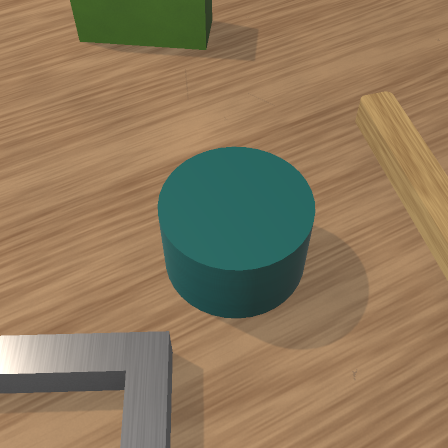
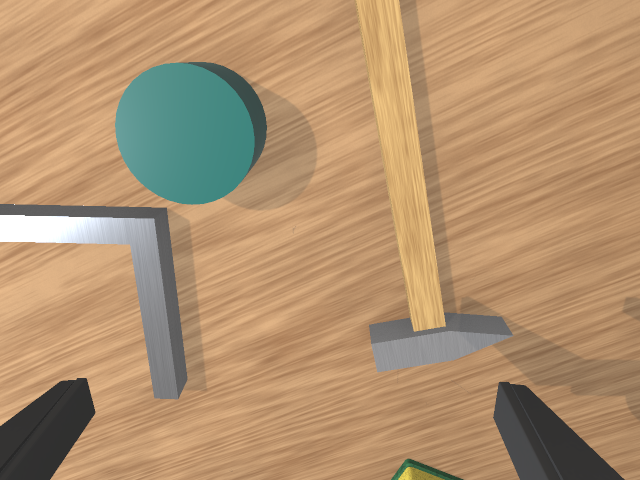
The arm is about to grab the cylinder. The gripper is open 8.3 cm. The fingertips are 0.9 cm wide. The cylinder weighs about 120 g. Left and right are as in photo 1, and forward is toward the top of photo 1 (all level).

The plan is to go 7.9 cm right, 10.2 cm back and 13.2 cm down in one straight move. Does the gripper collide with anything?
No
